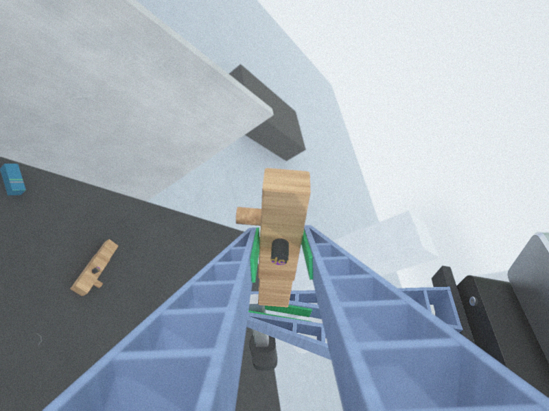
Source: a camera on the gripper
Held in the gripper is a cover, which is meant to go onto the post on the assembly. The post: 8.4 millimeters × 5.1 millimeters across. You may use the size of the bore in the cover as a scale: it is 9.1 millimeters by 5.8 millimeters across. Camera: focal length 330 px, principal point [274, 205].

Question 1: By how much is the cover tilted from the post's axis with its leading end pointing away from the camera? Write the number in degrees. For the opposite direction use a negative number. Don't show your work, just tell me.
-1
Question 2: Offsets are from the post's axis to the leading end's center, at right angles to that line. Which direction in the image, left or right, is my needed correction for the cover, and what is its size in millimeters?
Left, 9.5 mm
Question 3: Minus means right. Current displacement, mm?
-9.5 mm
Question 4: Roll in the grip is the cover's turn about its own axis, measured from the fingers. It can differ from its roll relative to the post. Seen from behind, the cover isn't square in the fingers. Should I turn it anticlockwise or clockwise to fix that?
anticlockwise
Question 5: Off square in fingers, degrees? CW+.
+4°
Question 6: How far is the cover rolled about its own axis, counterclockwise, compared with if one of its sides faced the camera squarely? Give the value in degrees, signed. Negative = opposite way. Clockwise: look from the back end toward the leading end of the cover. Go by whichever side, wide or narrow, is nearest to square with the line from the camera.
3
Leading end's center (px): [273, 295]
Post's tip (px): [254, 298]
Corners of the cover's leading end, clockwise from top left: [259, 284], [288, 287], [288, 307], [257, 305]
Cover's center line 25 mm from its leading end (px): [277, 265]
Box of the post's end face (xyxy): [246, 294, 263, 303]
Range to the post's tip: 17.1 cm
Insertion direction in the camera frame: [0.04, 0.70, 0.71]
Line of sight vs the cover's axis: 32°
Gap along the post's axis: 1.5 mm
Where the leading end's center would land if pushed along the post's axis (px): [273, 297]
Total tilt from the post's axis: 6°
